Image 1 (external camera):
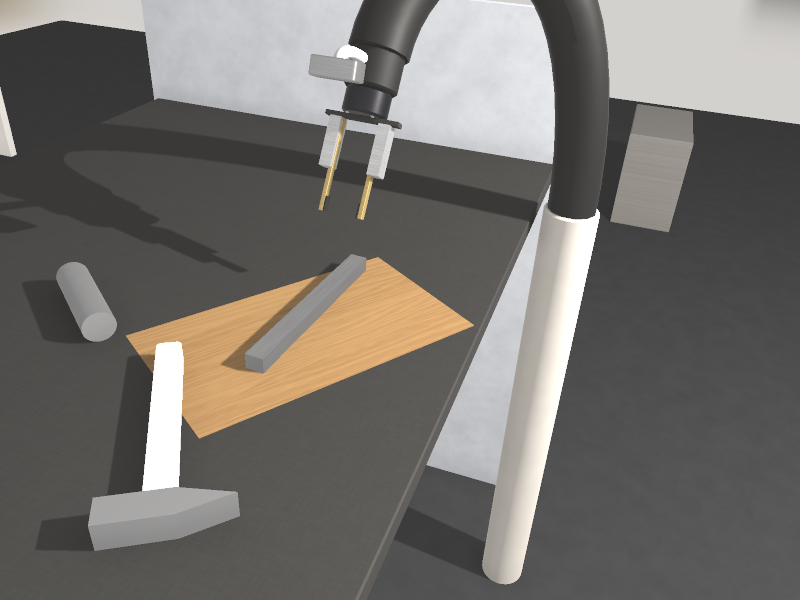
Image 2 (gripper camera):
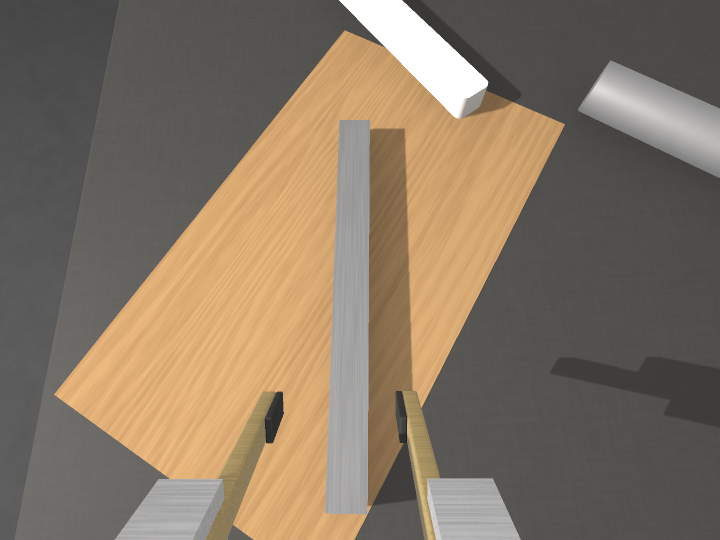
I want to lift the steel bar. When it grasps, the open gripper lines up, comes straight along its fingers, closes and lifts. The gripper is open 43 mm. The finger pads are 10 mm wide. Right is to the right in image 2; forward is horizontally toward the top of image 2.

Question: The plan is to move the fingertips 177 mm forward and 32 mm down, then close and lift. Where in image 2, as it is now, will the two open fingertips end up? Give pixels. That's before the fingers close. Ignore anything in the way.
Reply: (312, 96) and (383, 95)

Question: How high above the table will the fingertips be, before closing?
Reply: 72 mm

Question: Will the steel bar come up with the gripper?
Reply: No.

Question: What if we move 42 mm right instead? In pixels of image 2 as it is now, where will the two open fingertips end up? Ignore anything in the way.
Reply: (391, 402) and (504, 402)

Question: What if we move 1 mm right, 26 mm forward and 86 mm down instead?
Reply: (314, 360) and (385, 359)

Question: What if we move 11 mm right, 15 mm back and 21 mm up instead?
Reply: (301, 448) and (435, 448)

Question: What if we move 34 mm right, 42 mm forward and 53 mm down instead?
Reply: (369, 322) and (448, 322)
